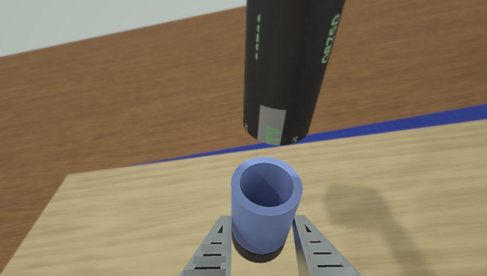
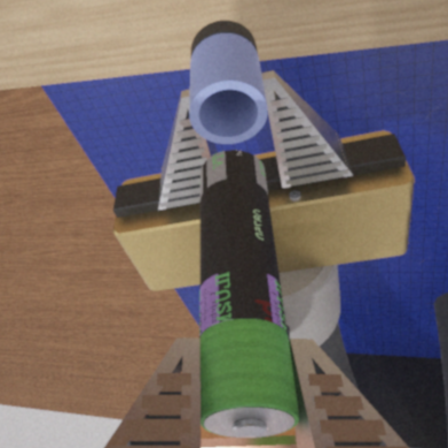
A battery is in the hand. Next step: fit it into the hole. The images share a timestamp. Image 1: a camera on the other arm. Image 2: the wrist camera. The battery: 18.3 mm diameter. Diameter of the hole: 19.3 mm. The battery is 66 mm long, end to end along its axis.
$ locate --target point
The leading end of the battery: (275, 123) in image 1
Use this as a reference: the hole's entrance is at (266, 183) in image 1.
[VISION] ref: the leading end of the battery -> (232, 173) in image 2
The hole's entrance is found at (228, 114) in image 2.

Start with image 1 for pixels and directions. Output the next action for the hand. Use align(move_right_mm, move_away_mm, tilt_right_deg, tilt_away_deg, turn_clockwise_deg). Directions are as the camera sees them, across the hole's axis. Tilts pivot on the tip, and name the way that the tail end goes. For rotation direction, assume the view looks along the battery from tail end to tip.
align(0.2, 0.1, 0, 0, 0)
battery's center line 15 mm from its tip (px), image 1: (283, 73)
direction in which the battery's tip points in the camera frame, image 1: [-0.03, 0.74, 0.67]
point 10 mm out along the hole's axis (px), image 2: (229, 134)
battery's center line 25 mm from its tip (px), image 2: (237, 245)
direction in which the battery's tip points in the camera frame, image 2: [0.00, -0.70, 0.71]
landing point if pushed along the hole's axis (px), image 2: (227, 114)
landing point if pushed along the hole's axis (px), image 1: (266, 183)
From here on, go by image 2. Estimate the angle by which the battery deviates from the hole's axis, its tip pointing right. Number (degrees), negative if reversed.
0
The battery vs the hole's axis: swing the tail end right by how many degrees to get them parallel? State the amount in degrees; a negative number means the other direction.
0
